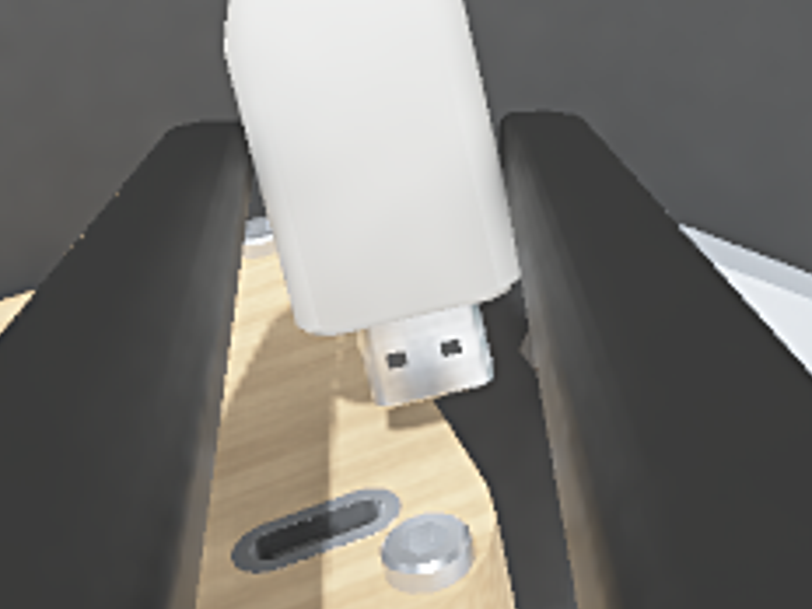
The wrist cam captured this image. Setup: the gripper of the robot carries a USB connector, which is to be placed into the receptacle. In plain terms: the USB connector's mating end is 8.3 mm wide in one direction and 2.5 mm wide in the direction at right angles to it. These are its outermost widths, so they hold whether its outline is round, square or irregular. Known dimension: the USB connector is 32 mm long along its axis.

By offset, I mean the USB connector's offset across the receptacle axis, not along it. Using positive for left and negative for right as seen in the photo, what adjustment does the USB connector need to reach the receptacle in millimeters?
+9 mm

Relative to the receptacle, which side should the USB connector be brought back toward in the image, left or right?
Left

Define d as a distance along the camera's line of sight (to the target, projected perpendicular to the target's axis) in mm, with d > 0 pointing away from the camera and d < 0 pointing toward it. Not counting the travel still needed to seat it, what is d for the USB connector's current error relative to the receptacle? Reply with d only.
6

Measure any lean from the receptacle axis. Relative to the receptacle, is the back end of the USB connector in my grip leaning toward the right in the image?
No

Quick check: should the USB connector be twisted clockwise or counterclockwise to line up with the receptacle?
counterclockwise
